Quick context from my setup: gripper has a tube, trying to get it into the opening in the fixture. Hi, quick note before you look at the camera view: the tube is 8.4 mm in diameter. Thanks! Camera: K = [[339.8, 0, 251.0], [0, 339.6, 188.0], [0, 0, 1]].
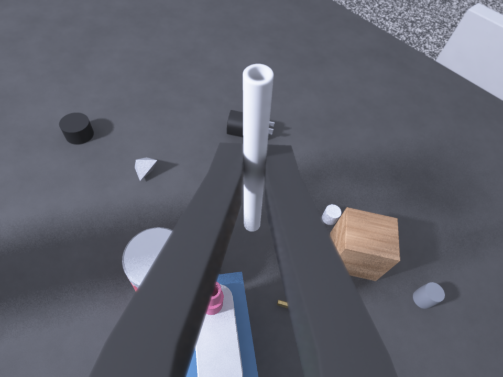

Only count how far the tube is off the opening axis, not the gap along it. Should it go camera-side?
Yes.
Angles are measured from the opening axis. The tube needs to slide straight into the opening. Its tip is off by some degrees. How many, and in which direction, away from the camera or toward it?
3 degrees, away from the camera.
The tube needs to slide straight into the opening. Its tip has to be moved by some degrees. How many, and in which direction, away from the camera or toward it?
3 degrees, toward the camera.
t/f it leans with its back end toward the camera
true
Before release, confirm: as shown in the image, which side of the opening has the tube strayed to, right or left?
Right
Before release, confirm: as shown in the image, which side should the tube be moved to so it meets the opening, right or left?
Left
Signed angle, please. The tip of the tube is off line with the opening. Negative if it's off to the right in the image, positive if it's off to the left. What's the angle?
-5°
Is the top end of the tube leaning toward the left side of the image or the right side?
Left side
